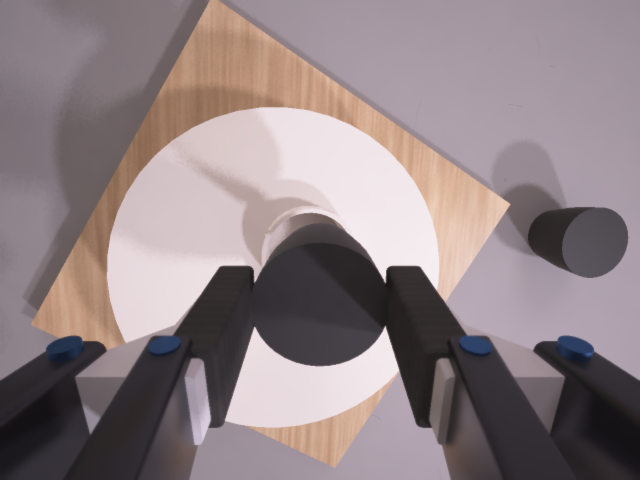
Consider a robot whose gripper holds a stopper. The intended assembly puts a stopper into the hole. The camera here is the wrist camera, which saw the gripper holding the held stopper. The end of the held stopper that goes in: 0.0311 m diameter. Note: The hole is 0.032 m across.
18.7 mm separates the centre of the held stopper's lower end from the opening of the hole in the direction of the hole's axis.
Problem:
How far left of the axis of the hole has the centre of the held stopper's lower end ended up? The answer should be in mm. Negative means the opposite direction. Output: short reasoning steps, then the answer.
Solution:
Leading end at x=319, y=263, hole at x=310, y=256
Gap along the axis ≈ 18.7 mm
Pushed straight in, it lands at x=314, y=251
Its miss has a component of 4.1 px right
Scale that way ≈ 2.76 px/mm
Offset = 4.1 / 2.76 = 1.5 mm
So: -1.5
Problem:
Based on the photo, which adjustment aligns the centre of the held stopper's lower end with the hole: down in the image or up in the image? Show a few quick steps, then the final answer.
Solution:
Leading end at x=319, y=263, hole at x=310, y=256
Gap along the axis ≈ 18.7 mm
Pushed straight in, it lands at x=314, y=251
Its miss has a component of 4.9 px up in the image
Scale that way ≈ 2.71 px/mm
Offset = 4.9 / 2.71 = 1.8 mm
So: Down
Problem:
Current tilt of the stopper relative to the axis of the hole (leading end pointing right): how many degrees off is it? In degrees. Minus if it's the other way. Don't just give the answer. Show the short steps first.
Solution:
Leading end at x=319, y=263
20 mm back along its center line: x=319, y=293
If it were straight, that would be at x=328, y=281
The difference has a component of 8.1 px left
At about 3.89 px/mm, that's 8.1 / 3.89 = 2.1 mm
Its rear end leans asin(2.1 / 20) = 6° that way, so its leading end points right
So: 6
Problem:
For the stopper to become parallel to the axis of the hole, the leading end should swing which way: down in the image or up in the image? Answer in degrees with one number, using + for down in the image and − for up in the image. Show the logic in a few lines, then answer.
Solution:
Leading end at x=319, y=263
20 mm back along its center line: x=319, y=293
If it were straight, that would be at x=328, y=281
The difference has a component of 12.3 px down in the image
At about 3.78 px/mm, that's 12.3 / 3.78 = 3.3 mm
Its rear end leans asin(3.3 / 20) = 9° that way, so its leading end points up in the image
So: 9
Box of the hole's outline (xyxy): [266, 212, 353, 298]
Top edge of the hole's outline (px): x=310, y=212
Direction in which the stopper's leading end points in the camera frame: [0.00, -0.32, 0.95]
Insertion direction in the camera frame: [-0.11, -0.16, 0.98]
